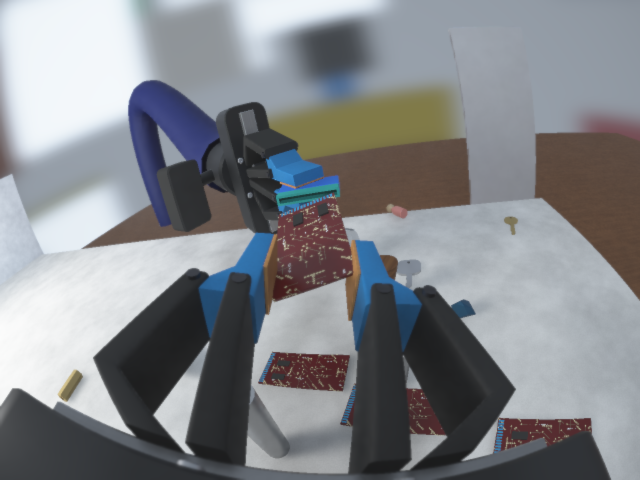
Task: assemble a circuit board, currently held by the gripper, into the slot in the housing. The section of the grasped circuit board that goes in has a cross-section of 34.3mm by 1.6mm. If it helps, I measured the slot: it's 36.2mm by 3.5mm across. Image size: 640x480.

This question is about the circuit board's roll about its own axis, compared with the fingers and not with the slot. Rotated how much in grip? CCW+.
+26°
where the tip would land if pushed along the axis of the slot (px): (308, 197)
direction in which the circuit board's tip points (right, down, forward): [-0.06, -0.53, 0.84]
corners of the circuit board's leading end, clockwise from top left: (278, 214), (333, 192), (334, 194), (280, 216)
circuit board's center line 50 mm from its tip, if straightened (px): (295, 249)
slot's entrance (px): (307, 196)

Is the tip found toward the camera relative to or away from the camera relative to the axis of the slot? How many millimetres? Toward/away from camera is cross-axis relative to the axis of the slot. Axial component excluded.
away, 0.1 mm
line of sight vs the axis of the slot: 21°
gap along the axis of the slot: 12.5 mm

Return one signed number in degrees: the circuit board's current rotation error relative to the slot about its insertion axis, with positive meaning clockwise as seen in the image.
-12
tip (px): (306, 204)

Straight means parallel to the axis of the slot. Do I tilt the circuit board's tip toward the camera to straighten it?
No.

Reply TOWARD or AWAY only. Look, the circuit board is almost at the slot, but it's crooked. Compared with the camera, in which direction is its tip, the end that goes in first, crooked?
TOWARD
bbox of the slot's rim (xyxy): [278, 189, 337, 203]

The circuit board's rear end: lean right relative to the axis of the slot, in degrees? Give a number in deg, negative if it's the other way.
8

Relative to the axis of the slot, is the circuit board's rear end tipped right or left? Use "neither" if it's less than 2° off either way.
right

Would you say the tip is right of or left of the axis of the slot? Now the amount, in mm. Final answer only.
right, 0.4 mm
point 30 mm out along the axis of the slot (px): (302, 216)
